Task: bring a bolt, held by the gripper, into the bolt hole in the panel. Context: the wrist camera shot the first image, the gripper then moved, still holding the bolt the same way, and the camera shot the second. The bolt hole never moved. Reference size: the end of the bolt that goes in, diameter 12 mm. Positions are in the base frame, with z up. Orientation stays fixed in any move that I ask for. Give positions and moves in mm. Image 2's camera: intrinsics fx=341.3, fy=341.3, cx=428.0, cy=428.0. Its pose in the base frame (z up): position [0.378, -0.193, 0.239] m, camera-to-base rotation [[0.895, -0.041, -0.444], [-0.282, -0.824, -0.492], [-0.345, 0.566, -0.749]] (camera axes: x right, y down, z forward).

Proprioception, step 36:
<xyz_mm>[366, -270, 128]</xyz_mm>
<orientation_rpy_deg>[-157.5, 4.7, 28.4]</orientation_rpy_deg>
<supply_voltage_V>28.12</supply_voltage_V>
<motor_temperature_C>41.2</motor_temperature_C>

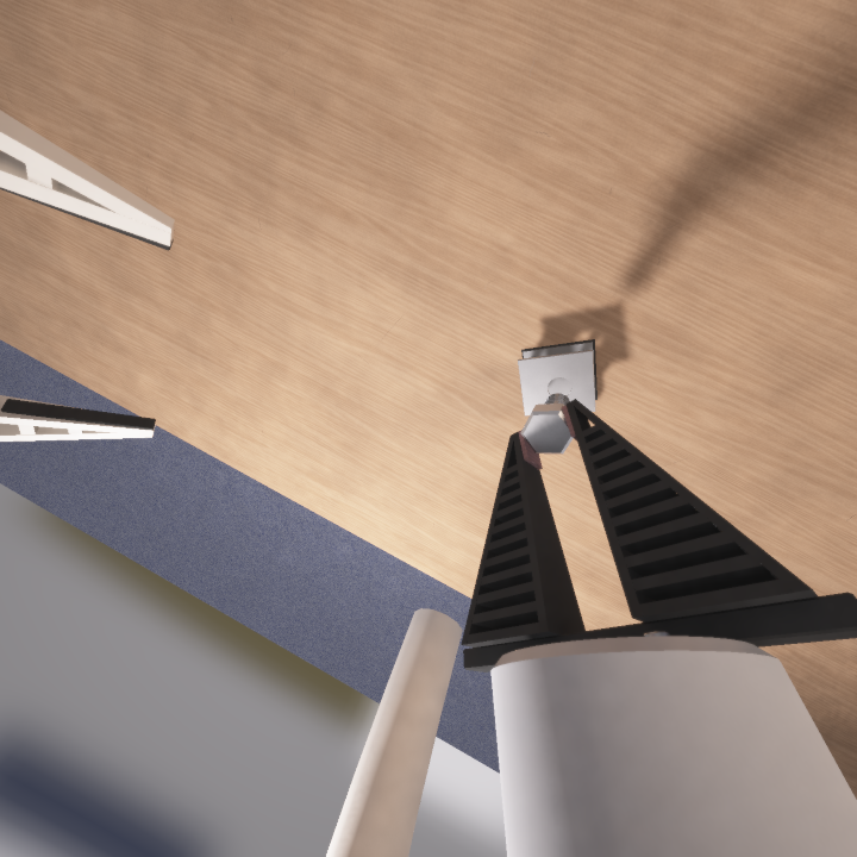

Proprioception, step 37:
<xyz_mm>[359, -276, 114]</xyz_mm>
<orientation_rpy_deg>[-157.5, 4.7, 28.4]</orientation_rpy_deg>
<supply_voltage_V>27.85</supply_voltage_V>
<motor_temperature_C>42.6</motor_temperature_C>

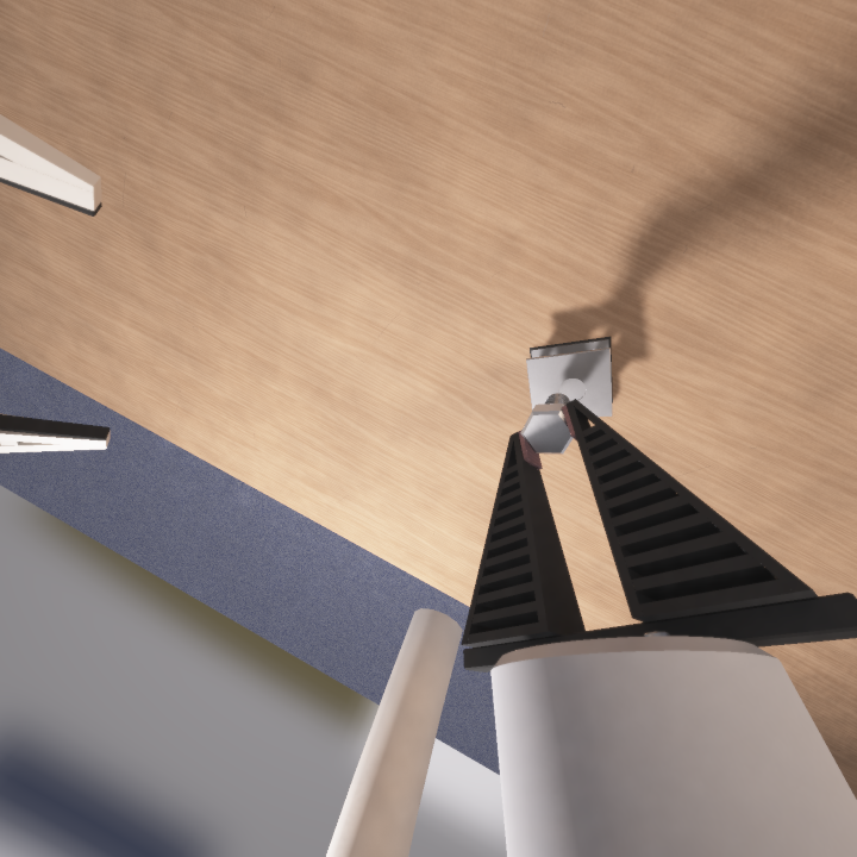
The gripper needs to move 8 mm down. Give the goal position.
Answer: [359, -276, 106]
